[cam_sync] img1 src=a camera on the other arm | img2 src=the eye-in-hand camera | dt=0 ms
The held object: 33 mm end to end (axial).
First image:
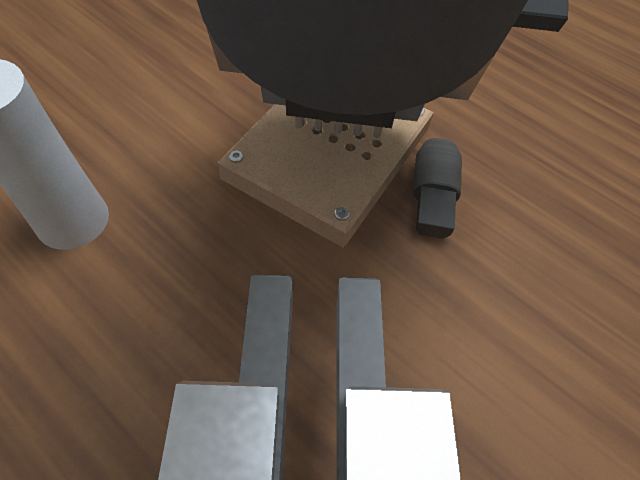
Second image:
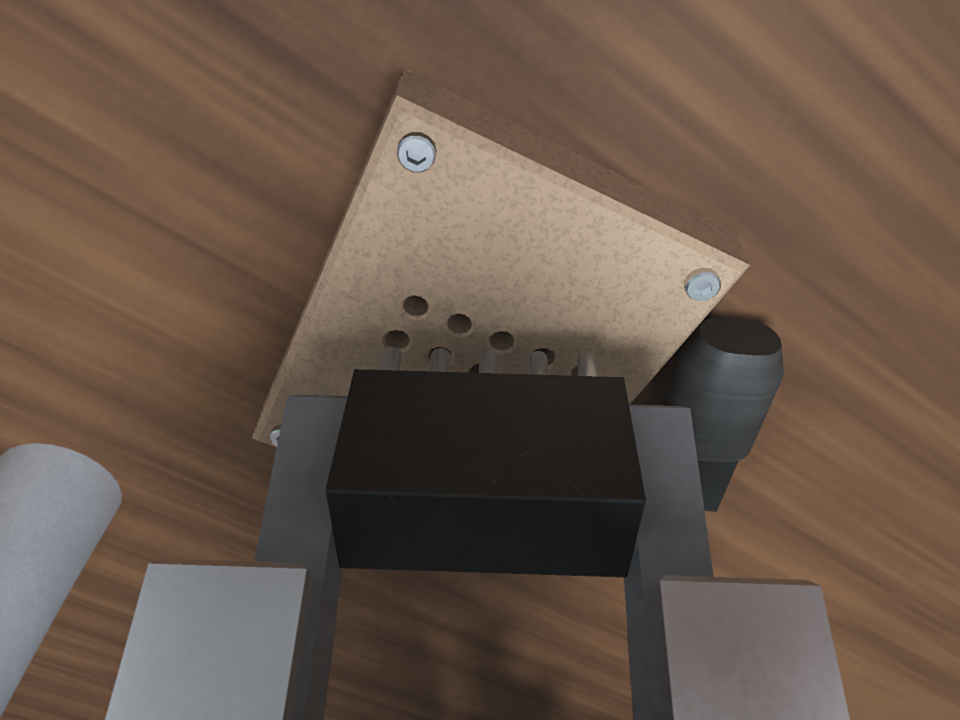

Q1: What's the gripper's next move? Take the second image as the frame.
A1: Roll the held object 25° clockwise, as seen from its back end. Then push it straight in.
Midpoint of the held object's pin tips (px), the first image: (338, 123)
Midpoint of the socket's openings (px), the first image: (338, 132)
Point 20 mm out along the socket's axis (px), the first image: (343, 94)
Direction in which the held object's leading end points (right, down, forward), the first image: [-0.04, 0.50, 0.87]
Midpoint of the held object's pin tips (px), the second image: (488, 375)
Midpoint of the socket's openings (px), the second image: (491, 358)
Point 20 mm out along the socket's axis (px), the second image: (489, 442)
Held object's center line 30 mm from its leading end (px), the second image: (484, 518)
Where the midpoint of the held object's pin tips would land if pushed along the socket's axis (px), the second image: (489, 357)
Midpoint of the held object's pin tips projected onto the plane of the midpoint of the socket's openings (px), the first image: (337, 131)
